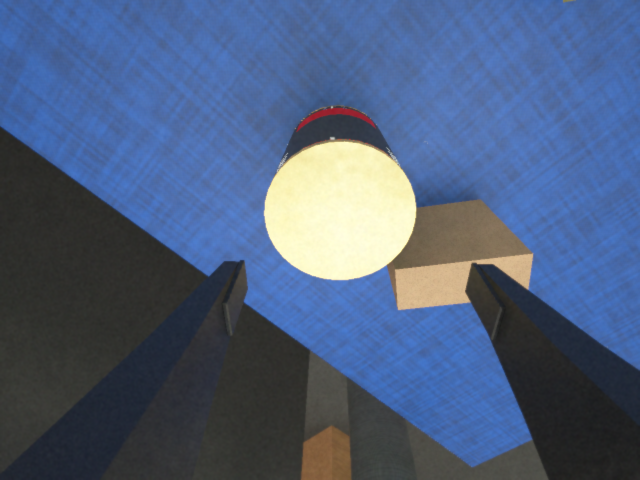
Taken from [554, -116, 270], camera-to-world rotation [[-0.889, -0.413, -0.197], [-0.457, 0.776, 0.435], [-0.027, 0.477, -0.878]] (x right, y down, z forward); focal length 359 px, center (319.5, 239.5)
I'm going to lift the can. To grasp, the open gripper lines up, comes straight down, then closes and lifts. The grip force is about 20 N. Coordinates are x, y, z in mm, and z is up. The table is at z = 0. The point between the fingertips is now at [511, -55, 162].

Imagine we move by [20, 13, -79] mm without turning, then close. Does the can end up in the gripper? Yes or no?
No

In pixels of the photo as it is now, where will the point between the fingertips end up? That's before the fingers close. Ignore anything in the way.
[305, 198]
